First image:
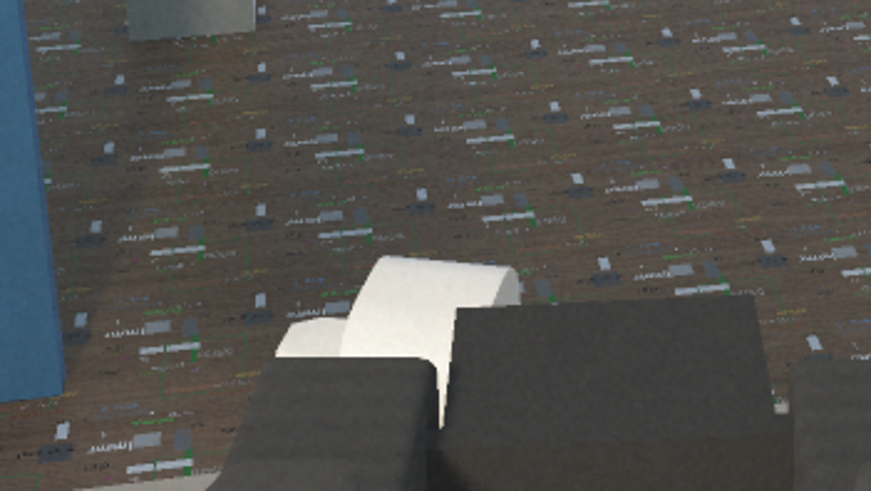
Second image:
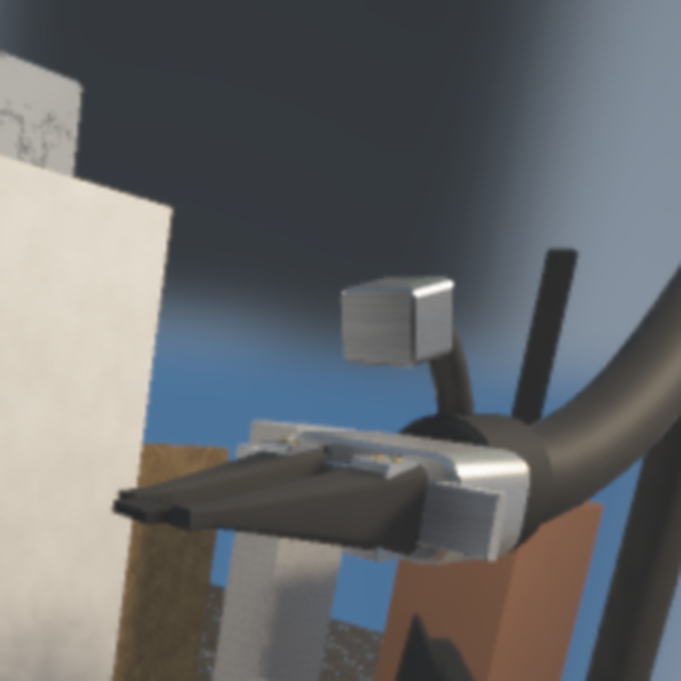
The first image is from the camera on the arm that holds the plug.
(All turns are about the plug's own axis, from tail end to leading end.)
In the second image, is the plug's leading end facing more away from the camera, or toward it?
Toward

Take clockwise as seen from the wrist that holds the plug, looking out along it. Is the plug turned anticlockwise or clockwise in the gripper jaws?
Anticlockwise
